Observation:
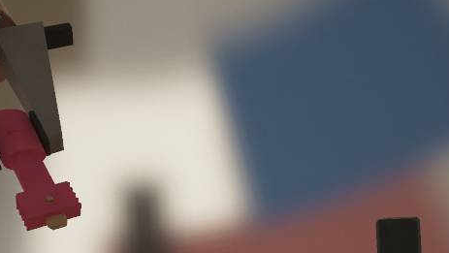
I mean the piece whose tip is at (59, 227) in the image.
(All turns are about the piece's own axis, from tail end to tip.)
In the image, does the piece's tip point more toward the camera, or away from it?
Toward
